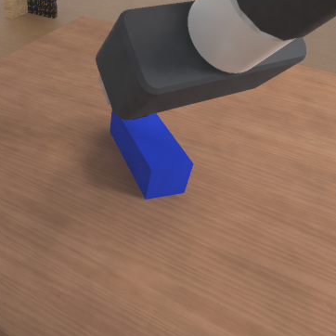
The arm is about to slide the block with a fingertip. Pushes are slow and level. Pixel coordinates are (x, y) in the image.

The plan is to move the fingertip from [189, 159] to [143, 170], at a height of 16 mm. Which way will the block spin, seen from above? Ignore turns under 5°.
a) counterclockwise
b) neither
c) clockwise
c
